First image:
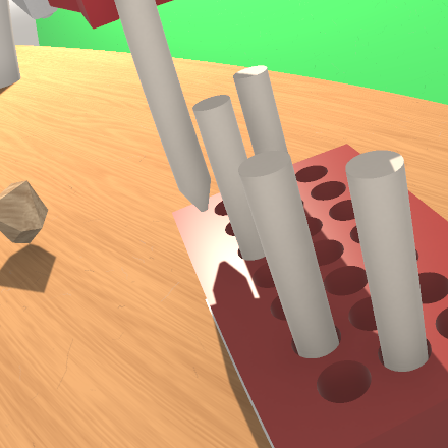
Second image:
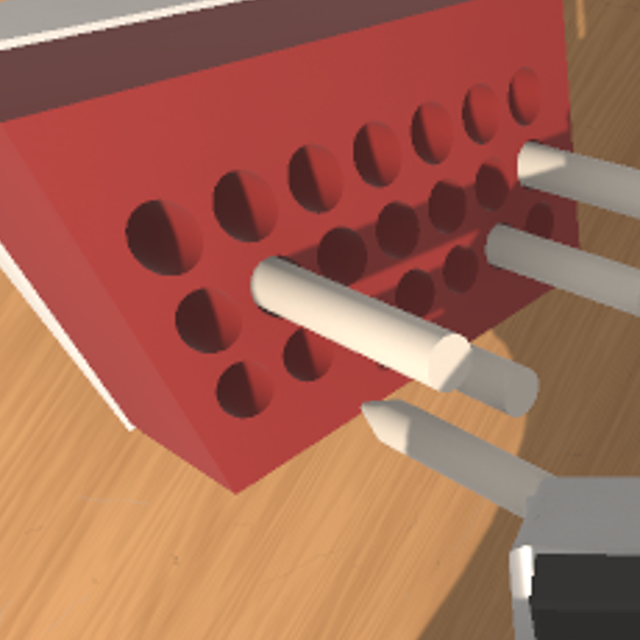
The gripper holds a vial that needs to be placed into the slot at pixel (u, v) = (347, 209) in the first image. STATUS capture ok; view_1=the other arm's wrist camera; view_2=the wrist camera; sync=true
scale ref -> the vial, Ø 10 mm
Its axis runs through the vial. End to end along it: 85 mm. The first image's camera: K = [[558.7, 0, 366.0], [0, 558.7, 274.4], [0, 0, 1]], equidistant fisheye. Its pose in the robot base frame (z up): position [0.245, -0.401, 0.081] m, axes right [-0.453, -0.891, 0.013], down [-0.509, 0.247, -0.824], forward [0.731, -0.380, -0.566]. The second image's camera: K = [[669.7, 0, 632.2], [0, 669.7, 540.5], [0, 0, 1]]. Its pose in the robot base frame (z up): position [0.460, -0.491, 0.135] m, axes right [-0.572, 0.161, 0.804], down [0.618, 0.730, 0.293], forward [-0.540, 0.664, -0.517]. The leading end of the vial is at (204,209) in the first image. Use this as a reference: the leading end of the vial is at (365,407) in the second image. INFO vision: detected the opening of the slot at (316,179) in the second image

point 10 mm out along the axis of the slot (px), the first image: (342,181)
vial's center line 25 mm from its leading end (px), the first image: (178,136)
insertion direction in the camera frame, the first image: [0.15, 0.76, 0.63]
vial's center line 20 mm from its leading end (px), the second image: (430,440)
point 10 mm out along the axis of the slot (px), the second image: (350,191)
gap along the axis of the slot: 11.4 mm
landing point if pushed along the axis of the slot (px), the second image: (332,389)
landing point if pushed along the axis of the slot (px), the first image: (215,239)
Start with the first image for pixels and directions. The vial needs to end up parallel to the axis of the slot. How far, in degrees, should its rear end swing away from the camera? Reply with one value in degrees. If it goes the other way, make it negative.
0
